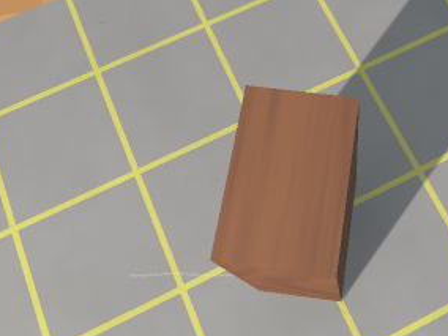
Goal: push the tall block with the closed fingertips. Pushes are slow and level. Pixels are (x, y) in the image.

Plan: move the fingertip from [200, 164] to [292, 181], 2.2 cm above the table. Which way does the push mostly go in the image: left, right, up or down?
right

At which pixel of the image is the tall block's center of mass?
[301, 210]

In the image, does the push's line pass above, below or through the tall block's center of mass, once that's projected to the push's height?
Above it

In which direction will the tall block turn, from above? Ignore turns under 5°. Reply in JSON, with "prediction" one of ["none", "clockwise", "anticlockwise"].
{"prediction": "clockwise"}
